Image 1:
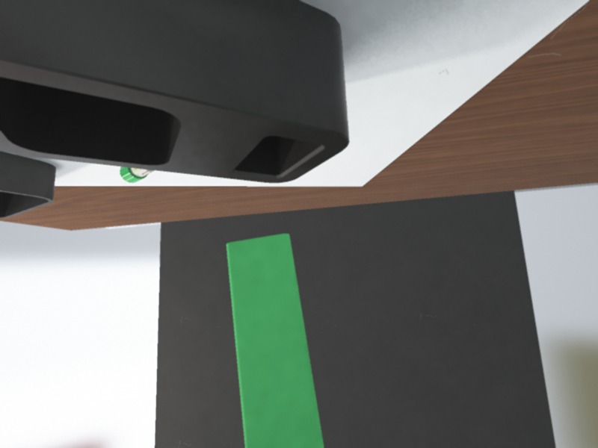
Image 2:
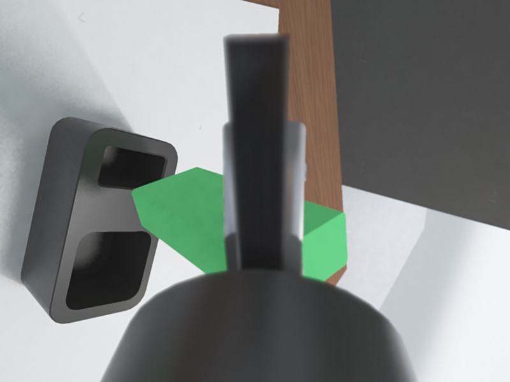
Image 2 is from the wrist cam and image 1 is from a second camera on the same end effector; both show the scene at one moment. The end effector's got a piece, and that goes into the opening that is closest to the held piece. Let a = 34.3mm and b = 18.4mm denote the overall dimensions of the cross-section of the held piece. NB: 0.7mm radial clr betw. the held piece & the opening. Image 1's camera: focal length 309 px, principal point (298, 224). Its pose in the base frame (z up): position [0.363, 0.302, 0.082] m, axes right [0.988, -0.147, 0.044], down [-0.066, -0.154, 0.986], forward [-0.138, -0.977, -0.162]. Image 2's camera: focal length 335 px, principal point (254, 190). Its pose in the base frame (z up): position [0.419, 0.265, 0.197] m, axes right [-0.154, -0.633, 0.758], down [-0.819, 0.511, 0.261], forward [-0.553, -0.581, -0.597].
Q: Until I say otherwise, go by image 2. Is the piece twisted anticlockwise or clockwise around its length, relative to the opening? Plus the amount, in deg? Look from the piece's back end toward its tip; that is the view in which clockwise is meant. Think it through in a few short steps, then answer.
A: Across its tip, its midline runs from (136, 209) to (202, 183)
Matched to the opening, that would run from (136, 190) to (202, 199)
So it's rolled about 29° anticlockwise
Answer: anticlockwise, 29°
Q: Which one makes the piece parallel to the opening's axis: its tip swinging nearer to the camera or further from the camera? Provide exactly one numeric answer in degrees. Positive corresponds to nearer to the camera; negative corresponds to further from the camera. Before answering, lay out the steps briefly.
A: Tip at (171, 195)
50 mm back along its center line: (234, 226)
If it were straight, that would be at (252, 231)
The difference has a component of 16.1 px nearer to the camera
At about 1.6 px/mm, that's 16.1 / 1.6 = 10.1 mm
Its back end leans asin(10.1 / 50) = 12° that way, so its tip points further from the camera
Answer: 12
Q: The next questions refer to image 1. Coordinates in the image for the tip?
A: (264, 251)
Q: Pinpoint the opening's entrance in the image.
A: (274, 160)
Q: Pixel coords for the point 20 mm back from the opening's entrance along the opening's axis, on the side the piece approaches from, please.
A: (276, 214)
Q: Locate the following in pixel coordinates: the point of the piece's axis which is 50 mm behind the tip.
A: (286, 419)
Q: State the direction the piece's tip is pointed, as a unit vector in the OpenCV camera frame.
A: [-0.16, -0.93, 0.32]
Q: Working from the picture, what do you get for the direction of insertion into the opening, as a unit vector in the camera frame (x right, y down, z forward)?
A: [-0.04, -0.99, 0.16]
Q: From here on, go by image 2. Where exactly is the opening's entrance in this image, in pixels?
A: (135, 170)
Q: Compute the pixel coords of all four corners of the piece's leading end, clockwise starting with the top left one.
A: (130, 190), (198, 165), (206, 200), (142, 227)
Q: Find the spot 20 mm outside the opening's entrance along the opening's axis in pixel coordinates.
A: (157, 179)
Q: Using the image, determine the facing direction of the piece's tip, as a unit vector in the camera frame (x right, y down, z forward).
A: [-0.63, -0.21, 0.75]
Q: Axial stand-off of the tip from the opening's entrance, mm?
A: 33.1 mm
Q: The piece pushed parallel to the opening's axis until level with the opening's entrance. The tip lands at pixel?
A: (133, 178)
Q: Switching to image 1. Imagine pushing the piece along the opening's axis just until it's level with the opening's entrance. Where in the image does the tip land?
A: (262, 159)
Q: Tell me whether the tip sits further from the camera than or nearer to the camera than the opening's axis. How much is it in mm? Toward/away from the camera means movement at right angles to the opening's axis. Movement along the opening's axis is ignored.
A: nearer, 1.8 mm
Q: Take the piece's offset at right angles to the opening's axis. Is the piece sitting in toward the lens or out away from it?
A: in
